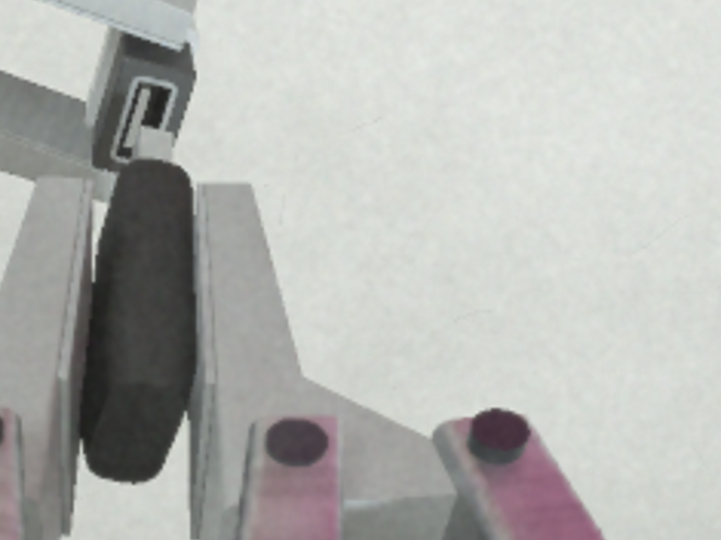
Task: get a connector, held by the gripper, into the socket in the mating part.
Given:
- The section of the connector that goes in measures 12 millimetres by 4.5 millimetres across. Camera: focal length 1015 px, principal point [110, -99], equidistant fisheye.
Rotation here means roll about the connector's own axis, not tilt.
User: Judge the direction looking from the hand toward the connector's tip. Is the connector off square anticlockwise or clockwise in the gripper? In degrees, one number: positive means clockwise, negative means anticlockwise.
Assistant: +13
